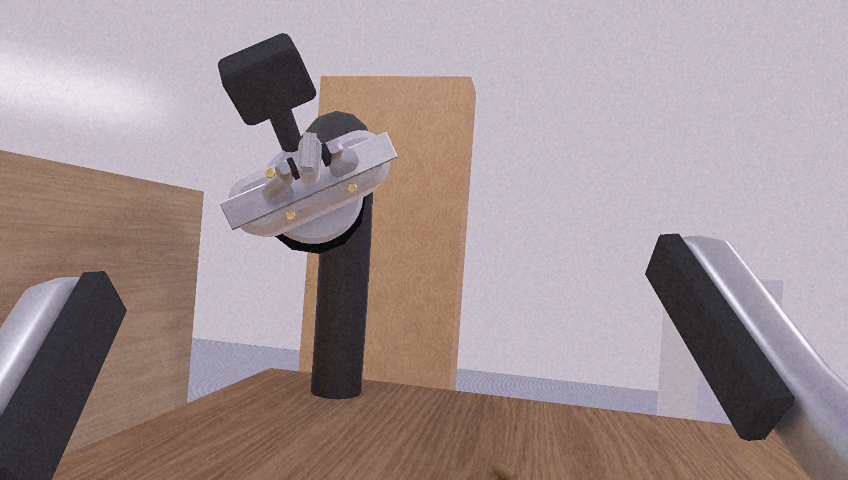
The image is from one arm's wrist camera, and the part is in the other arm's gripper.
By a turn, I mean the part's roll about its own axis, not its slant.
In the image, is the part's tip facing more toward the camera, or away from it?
Toward
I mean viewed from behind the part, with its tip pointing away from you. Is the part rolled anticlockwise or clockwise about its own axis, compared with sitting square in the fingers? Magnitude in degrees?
Anticlockwise, 29 degrees
